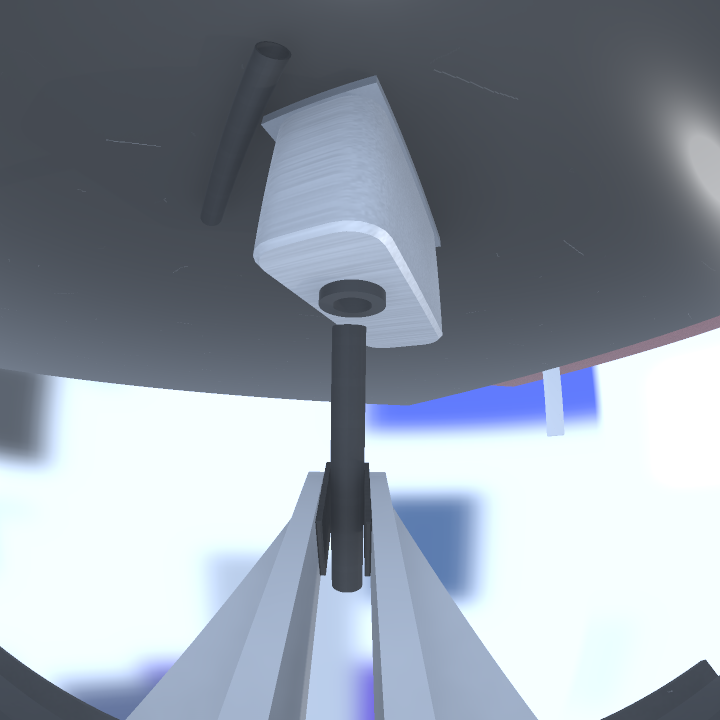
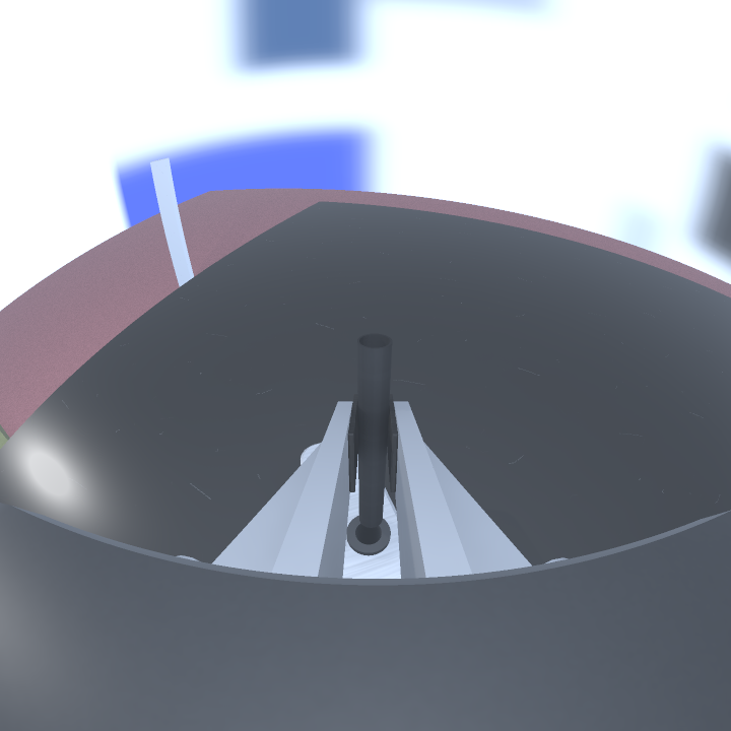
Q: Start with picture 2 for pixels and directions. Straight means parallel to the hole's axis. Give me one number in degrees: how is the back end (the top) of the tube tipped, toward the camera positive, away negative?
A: -11°

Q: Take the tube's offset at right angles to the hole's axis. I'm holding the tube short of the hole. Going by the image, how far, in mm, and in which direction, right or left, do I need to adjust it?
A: 0.8 mm, left

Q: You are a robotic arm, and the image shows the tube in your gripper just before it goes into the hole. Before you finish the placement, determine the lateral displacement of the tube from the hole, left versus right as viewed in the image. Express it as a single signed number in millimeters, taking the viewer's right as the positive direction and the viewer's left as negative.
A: +0.8 mm

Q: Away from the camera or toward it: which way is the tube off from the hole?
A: away

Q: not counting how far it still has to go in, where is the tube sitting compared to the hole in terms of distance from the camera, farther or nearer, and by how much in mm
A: farther, 4.6 mm

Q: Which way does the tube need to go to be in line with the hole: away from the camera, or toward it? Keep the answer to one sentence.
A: It needs to go toward the camera.
